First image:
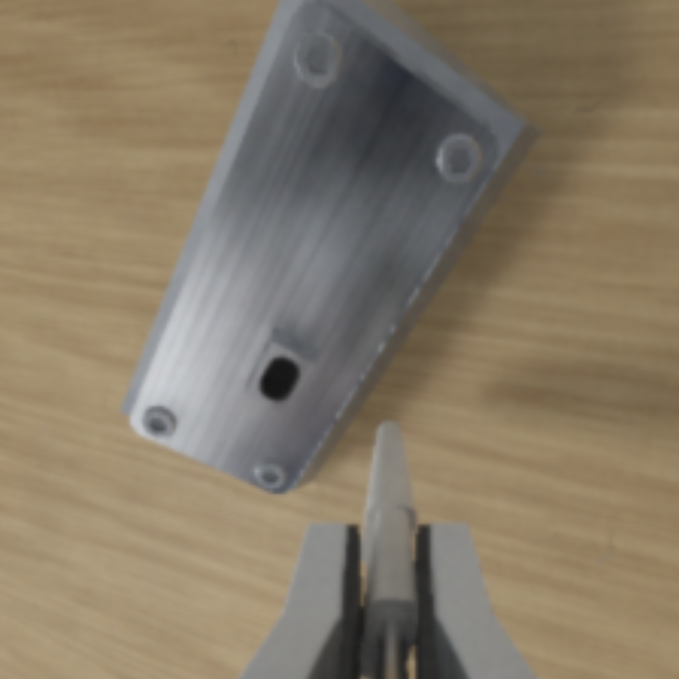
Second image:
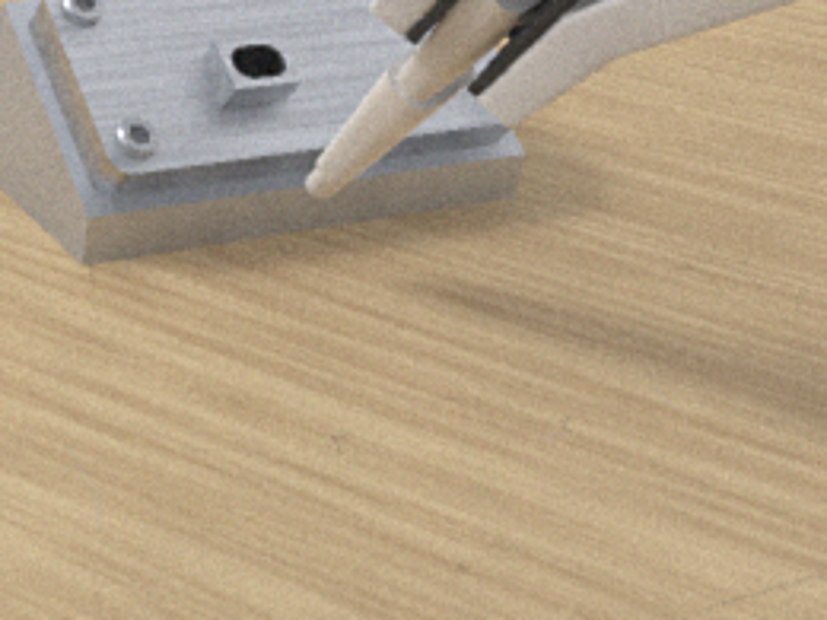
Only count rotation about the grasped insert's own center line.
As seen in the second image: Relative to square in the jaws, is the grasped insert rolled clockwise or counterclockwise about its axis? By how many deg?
9° clockwise
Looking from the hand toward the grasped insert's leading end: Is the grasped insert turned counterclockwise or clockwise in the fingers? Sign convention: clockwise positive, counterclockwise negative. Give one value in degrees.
9
